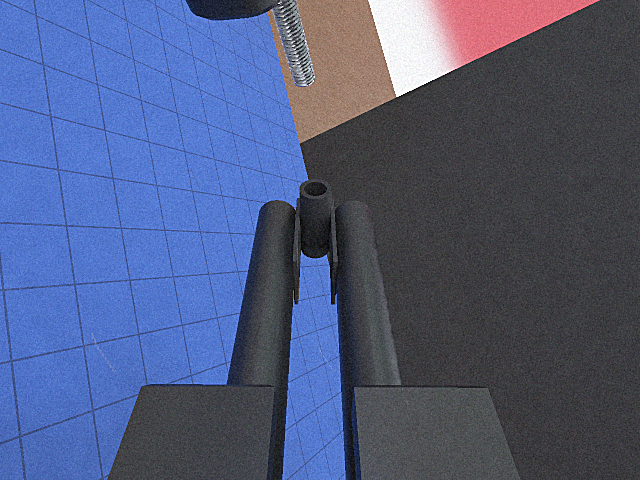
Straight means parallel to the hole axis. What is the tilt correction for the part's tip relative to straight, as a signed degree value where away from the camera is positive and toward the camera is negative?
-16°

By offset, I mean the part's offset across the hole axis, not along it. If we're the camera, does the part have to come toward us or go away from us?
toward us

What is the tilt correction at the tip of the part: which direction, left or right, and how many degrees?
Left, 12°

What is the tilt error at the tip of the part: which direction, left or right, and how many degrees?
Right, 12°

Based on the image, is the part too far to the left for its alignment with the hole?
Yes

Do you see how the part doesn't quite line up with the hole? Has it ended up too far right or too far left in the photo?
It's ended up too far left.

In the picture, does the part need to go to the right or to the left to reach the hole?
It needs to go to the right.
